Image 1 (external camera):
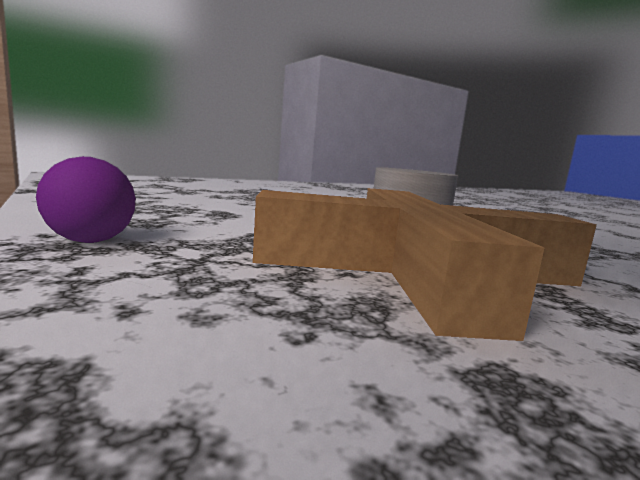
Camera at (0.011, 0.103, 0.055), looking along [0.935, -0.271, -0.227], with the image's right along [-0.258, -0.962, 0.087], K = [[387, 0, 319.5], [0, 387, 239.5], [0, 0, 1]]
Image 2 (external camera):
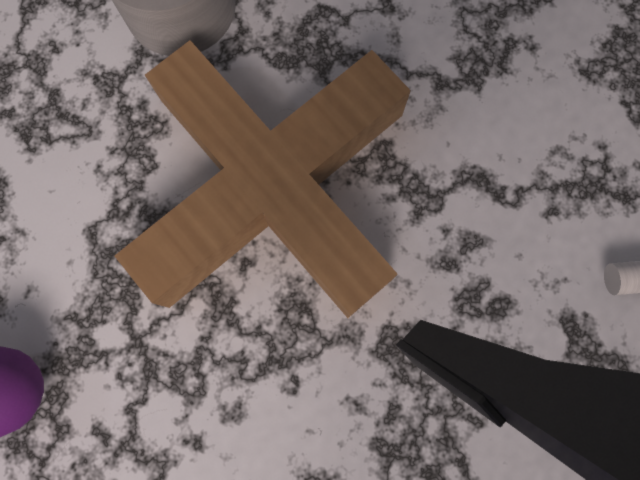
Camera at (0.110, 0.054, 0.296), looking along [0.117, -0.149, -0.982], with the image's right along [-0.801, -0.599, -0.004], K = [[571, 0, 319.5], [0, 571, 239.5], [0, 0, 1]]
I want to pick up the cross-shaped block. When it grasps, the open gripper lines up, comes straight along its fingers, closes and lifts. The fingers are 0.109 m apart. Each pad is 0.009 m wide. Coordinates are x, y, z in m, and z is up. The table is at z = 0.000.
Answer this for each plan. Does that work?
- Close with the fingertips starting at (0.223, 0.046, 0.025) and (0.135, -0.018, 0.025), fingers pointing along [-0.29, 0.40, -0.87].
Yes.
